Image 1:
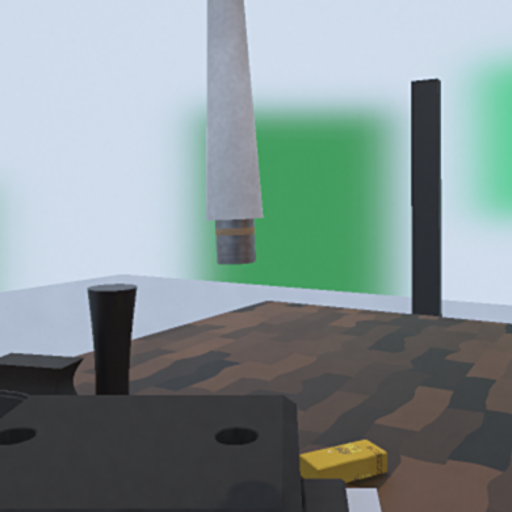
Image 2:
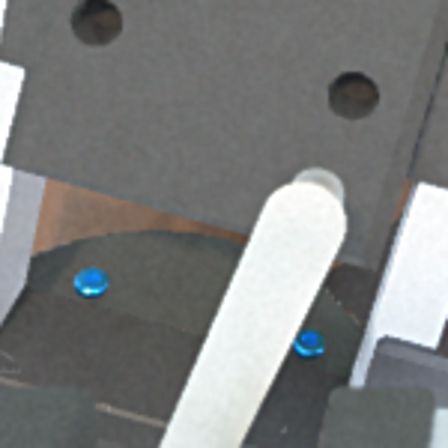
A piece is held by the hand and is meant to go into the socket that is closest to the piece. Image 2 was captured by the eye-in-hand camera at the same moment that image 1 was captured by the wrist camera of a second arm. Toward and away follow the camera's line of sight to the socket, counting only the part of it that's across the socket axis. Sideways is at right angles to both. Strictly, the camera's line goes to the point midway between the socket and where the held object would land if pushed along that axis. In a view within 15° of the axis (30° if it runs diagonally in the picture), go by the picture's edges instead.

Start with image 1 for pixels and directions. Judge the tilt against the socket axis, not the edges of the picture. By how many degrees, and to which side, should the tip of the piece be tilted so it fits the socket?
2° to the left
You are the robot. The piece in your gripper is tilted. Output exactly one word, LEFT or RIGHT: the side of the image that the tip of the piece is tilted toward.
RIGHT
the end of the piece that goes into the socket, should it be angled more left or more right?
left
